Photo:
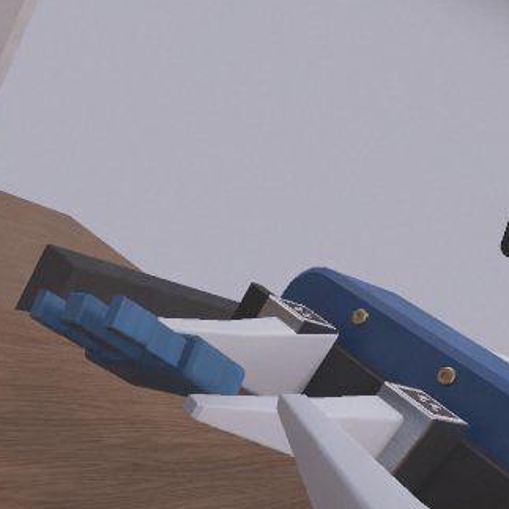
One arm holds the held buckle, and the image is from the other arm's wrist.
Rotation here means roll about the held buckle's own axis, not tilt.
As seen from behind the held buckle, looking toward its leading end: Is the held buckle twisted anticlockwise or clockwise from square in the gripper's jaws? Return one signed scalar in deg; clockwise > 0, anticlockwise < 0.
+26

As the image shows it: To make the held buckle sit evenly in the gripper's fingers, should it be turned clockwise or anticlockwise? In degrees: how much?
clockwise, 26°
